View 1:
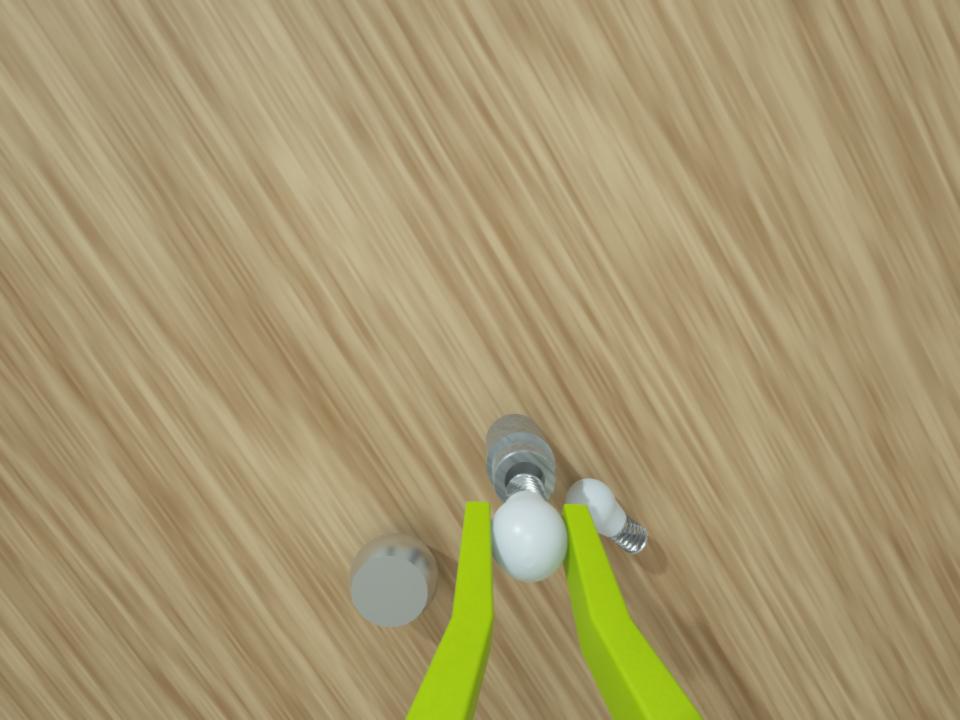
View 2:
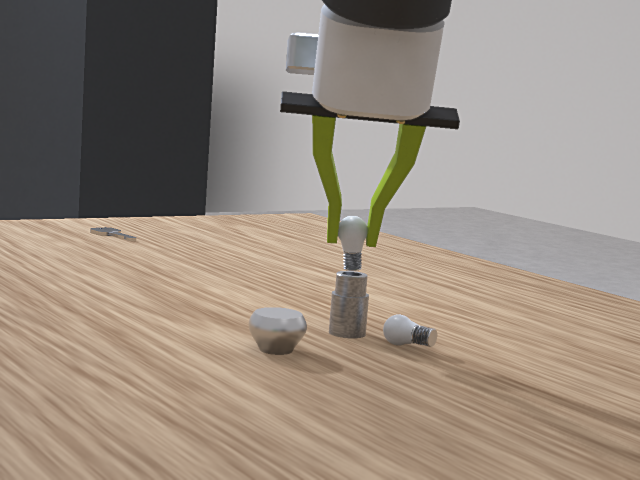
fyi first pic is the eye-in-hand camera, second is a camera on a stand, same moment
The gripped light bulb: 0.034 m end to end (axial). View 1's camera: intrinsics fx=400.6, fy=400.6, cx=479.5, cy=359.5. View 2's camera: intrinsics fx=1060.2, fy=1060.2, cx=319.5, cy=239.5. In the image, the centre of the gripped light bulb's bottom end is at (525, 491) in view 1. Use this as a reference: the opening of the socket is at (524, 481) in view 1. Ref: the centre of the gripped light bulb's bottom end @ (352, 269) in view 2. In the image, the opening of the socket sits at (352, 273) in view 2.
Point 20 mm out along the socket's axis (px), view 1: (532, 512)
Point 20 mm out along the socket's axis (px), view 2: (354, 242)
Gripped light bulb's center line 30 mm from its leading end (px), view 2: (352, 222)
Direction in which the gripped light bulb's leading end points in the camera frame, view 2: [0.01, 0.98, 0.20]
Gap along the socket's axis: 0.35 cm
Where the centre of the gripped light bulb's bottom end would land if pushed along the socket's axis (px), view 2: (352, 274)
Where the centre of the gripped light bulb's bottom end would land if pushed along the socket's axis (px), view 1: (524, 486)
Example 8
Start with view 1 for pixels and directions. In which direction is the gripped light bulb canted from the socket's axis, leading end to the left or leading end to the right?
Right
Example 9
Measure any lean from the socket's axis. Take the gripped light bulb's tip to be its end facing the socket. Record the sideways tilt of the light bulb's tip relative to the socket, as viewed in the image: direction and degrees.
Right, 5°
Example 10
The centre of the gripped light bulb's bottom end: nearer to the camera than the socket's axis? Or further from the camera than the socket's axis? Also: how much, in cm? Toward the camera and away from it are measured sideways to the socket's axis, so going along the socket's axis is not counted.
Further, 0.15 cm
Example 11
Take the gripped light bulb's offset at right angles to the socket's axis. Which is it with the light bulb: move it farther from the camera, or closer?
Move it closer to the camera, 1.5 mm.
